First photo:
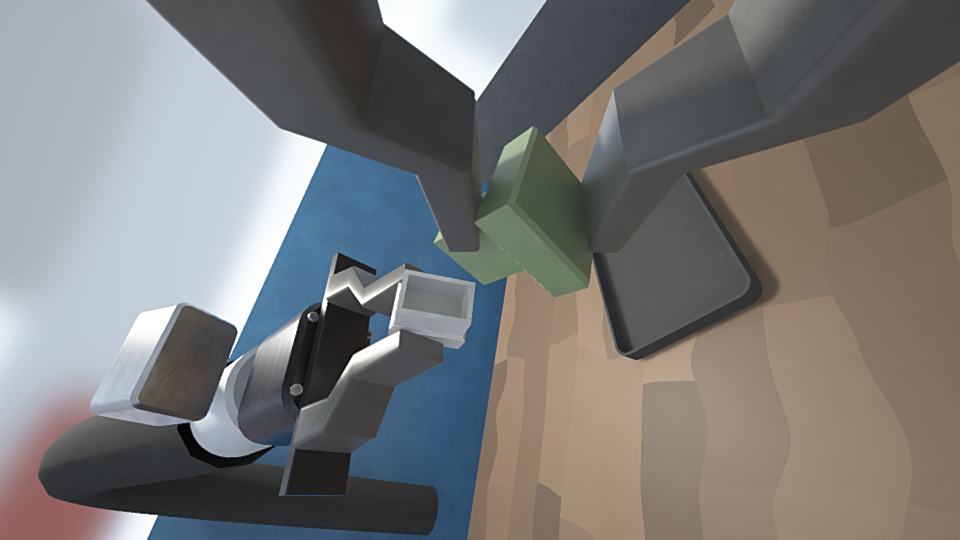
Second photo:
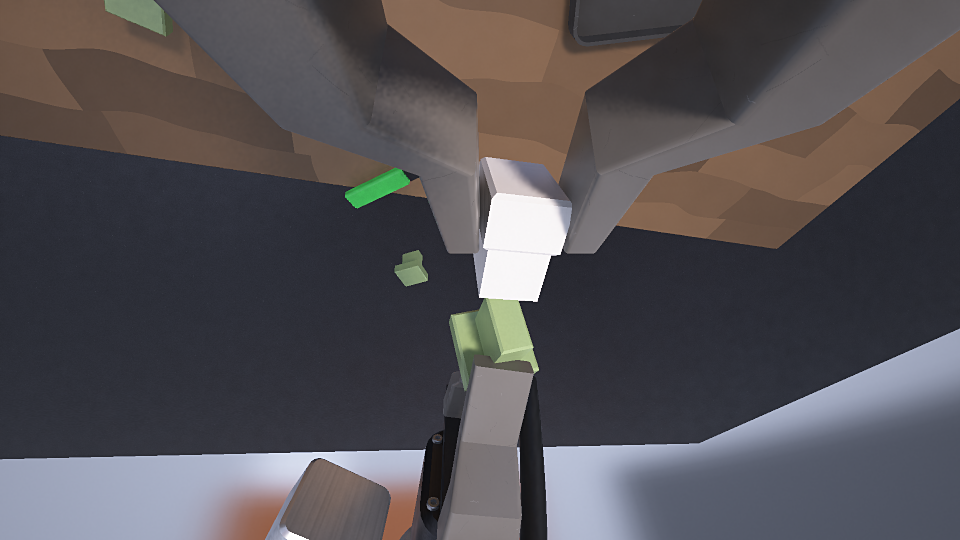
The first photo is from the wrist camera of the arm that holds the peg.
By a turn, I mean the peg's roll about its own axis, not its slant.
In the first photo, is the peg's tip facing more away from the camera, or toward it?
Away
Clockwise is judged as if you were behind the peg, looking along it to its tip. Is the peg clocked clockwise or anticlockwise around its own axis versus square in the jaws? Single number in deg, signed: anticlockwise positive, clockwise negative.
-19
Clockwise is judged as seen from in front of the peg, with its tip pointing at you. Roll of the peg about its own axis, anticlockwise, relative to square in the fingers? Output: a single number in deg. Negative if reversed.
19
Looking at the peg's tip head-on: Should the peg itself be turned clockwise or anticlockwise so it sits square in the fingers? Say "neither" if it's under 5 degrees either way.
Clockwise
